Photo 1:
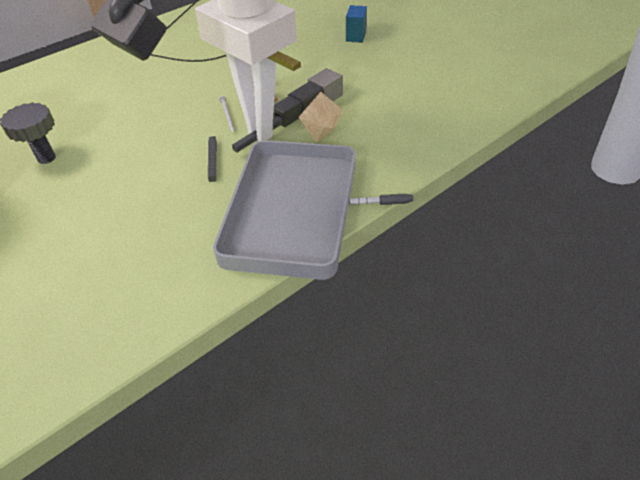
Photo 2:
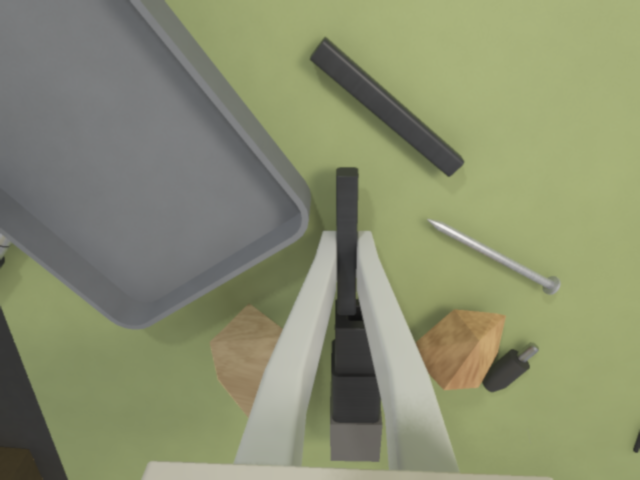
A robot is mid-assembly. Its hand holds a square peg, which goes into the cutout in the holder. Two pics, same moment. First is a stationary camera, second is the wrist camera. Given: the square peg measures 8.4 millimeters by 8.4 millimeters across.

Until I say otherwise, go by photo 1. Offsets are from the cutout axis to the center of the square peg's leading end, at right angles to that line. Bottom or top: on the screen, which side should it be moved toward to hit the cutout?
top

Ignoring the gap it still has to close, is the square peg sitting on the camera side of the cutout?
Yes
